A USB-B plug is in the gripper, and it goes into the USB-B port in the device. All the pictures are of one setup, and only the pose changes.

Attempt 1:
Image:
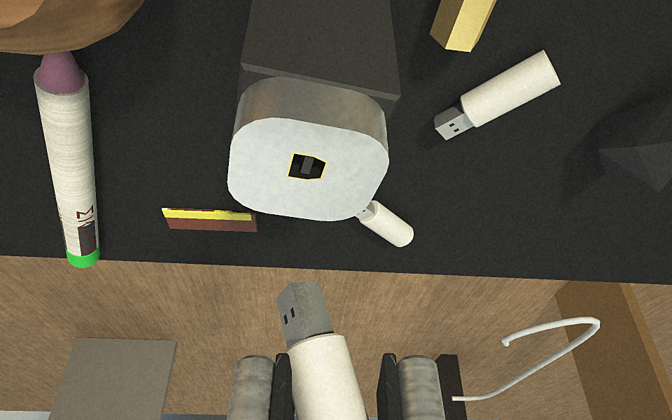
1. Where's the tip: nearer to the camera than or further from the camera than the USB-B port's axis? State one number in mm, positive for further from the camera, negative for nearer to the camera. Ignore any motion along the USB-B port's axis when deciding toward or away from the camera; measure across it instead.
4.4

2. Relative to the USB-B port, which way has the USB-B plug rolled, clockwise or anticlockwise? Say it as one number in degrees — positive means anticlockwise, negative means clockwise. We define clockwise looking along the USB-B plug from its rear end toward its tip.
-13

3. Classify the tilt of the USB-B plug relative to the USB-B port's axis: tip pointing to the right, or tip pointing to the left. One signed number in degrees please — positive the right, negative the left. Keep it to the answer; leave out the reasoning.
-16
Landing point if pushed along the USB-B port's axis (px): [304, 179]
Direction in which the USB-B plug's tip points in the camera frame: [-0.28, -0.84, 0.47]

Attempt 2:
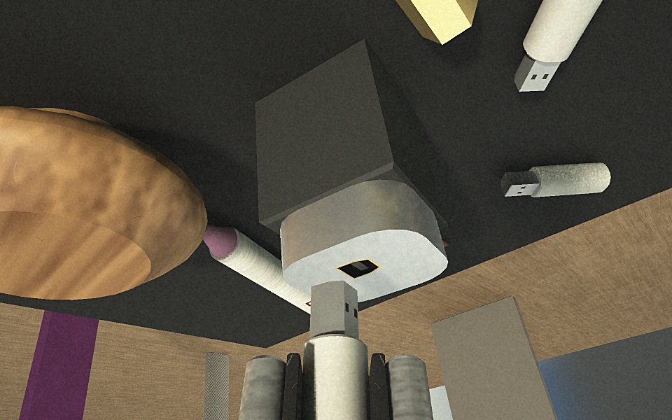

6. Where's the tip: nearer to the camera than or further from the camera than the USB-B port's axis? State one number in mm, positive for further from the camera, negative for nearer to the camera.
-11.7

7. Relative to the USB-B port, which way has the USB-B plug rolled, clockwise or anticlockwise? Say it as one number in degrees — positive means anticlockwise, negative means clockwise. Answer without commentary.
0

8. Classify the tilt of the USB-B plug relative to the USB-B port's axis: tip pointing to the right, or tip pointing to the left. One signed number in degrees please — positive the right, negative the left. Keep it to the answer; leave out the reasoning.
7
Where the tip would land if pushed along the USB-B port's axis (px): [331, 250]
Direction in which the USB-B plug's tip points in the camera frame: [0.00, -0.82, 0.57]

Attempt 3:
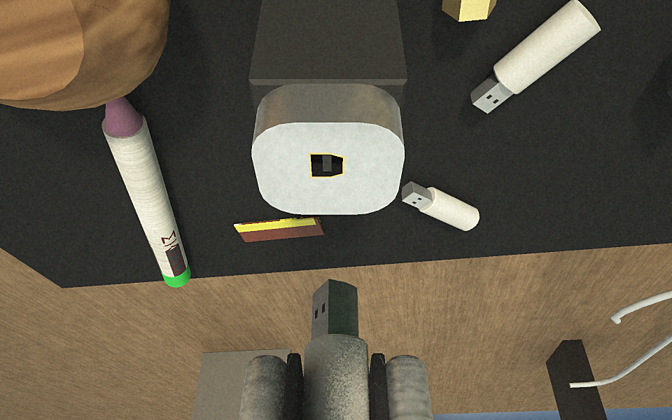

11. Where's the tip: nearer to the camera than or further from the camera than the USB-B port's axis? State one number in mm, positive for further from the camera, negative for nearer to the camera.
3.0

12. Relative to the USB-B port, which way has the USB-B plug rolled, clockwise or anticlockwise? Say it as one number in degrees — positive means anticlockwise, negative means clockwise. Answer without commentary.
-26

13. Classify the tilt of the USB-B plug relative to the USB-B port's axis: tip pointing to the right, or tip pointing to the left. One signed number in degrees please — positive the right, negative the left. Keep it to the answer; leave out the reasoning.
0
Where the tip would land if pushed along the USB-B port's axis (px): [336, 173]
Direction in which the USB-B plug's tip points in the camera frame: [0.00, -0.82, 0.57]

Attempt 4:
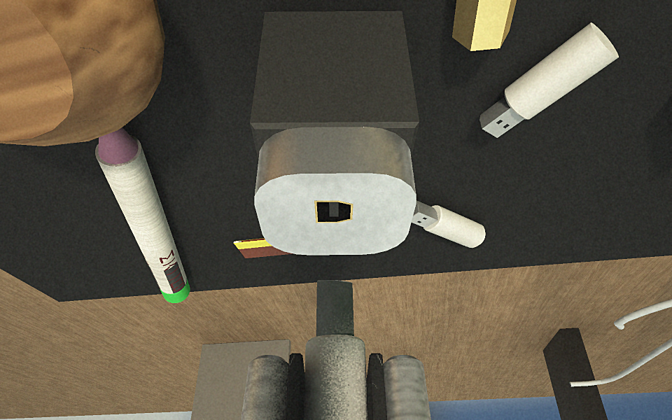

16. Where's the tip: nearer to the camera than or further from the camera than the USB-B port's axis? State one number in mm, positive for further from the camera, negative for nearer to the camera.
0.2

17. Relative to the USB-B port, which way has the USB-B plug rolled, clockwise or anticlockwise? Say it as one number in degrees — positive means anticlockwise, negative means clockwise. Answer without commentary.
0

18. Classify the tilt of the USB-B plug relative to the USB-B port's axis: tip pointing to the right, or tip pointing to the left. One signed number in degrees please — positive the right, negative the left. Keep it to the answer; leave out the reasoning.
0
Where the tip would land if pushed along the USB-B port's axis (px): [334, 212]
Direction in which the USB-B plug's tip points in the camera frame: [-0.01, -0.84, 0.55]

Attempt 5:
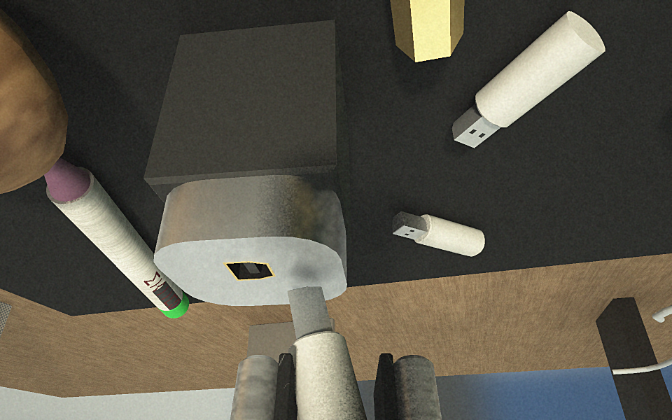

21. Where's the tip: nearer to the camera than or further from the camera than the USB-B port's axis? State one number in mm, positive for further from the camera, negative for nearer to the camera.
6.1

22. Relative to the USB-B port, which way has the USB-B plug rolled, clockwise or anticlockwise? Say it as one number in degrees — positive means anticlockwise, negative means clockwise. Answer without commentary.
-6

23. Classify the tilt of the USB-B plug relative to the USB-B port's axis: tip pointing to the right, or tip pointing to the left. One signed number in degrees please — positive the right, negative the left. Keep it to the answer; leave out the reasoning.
-11
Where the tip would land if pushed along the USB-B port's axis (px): [305, 284]
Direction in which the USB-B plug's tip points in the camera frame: [-0.23, -0.71, 0.67]

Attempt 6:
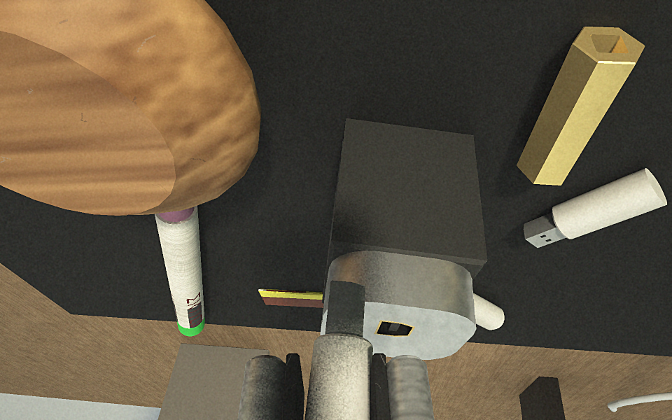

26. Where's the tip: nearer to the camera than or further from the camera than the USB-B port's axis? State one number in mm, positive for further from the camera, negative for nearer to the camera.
-21.3

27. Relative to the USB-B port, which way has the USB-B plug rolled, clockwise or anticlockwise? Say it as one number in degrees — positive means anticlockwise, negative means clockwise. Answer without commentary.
5

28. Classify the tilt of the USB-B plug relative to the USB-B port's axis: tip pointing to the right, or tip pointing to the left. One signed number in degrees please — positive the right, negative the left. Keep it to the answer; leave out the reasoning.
-1
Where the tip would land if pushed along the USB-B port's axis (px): [348, 288]
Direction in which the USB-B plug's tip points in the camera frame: [0.09, -0.80, 0.59]

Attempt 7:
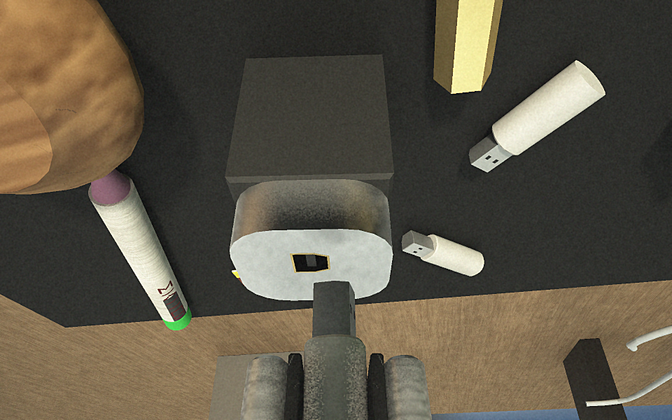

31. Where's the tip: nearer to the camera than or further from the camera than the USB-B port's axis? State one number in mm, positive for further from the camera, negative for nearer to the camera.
-5.6

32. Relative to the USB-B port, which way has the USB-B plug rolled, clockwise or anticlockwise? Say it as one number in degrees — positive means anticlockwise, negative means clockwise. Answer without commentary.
12

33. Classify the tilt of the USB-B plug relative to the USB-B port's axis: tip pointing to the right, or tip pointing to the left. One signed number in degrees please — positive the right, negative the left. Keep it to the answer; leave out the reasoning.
0
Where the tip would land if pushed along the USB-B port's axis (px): [335, 251]
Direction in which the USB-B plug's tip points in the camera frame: [-0.01, -0.83, 0.56]
